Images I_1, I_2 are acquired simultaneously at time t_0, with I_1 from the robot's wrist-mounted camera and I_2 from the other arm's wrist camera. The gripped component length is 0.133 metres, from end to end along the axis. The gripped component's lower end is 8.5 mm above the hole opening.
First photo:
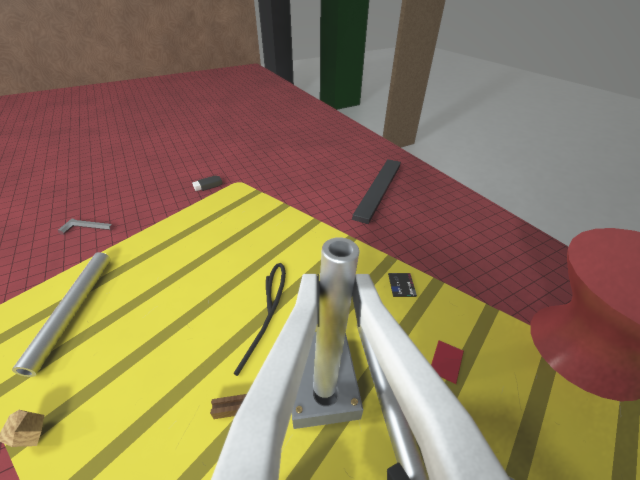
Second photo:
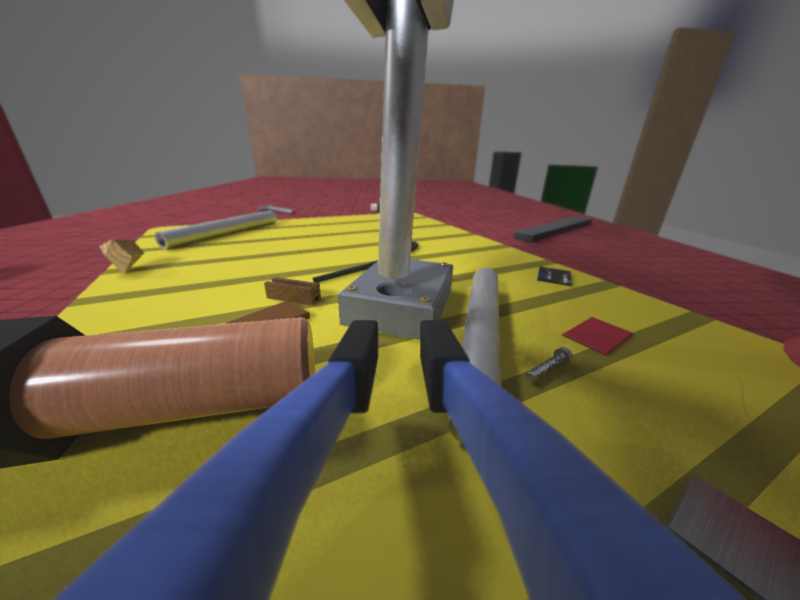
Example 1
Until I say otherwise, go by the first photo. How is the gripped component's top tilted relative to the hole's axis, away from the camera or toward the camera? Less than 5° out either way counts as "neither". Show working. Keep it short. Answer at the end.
If it were straight, the gripped component would be seen about 24° from end-on
It's seen about 25° from end-on
Its top leans 25 - 24 = 1° away from the camera, so its tip points toward the camera
Answer: neither
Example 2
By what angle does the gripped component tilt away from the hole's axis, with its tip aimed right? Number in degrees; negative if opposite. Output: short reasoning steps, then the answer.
Tip at (324, 385)
50 mm back along its center line: (328, 348)
If it were straight, that would be at (326, 349)
The difference has a component of 2.9 px right
At about 1.62 px/mm, that's 2.9 / 1.62 = 1.8 mm
Its top leans asin(1.8 / 50) = 2° that way, so its tip points left
Answer: -2
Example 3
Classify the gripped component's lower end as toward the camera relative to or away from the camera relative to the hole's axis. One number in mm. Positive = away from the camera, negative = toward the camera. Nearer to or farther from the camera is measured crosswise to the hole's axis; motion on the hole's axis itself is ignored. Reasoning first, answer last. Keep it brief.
The first photo: tip at (324, 385), hole at (326, 392)
The second photo: tip at (393, 272), hole at (394, 288)
Let g be the gap along the axis, d the offset away from the first photo's camera, and s the offset to the right in the first photo
s ≈ -1.3 mm
In the first photo it looks 4.6 mm out along the axis: 0.39 g + 0.92 d + 0.01 s = 4.6
In the second photo it looks 8.5 mm out along the axis: 0.92 g + 0.35 d - 0.19 s = 8.5
Solving: g = 8.4 mm, d = 1.4 mm
Answer: 1.4
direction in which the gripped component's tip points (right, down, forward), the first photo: [-0.04, 0.75, 0.66]
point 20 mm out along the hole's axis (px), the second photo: (394, 252)
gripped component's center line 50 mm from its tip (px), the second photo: (399, 171)
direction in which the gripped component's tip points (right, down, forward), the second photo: [-0.07, 0.90, 0.43]
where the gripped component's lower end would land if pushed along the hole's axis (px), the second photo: (393, 287)
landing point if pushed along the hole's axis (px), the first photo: (324, 390)
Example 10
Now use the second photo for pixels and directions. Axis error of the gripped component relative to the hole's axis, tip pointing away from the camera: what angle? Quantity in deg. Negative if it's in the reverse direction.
0
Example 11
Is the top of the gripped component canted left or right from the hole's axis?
right
